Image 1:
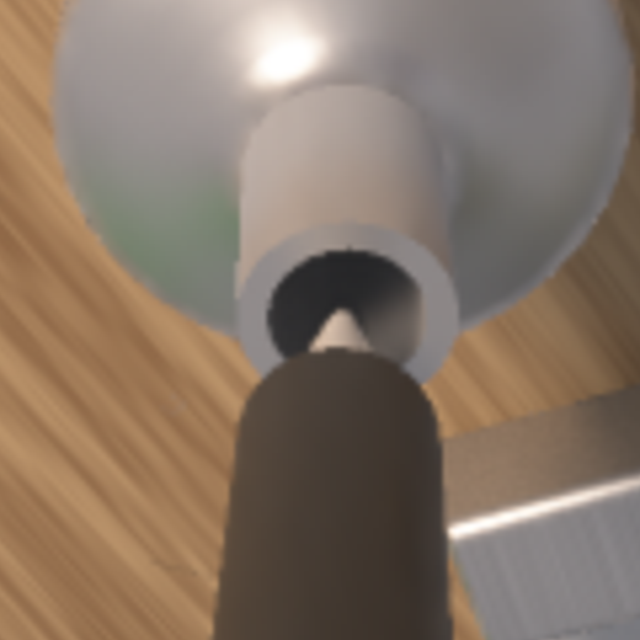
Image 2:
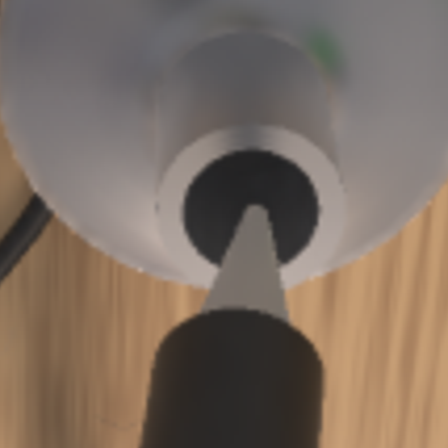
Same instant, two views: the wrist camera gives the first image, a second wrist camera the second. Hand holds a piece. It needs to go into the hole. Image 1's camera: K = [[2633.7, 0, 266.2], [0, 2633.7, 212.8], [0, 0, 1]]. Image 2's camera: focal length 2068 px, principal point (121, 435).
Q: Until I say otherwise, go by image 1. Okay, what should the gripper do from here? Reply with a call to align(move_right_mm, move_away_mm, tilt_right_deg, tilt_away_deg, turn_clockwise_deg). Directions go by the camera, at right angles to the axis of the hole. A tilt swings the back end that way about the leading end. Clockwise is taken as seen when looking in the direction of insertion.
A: align(0.4, -0.3, 1, 11, 0)
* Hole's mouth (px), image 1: (347, 318)
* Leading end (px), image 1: (342, 323)
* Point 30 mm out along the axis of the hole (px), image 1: (353, 538)
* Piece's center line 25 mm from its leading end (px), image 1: (338, 445)
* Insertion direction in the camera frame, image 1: [0.01, -0.49, 0.87]
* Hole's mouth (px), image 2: (250, 212)
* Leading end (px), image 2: (256, 214)
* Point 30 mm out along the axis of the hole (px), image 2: (262, 366)
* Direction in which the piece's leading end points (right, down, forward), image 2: [0.11, -0.66, 0.75]
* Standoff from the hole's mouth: 0 mm
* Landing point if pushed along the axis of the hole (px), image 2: (256, 212)
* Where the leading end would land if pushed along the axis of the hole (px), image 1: (342, 321)

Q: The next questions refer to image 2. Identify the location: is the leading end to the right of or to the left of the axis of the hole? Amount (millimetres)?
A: Right, 1 mm

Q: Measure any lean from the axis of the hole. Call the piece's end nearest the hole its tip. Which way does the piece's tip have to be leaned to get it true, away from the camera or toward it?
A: Away

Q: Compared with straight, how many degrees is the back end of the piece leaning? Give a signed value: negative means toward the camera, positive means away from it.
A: +9°
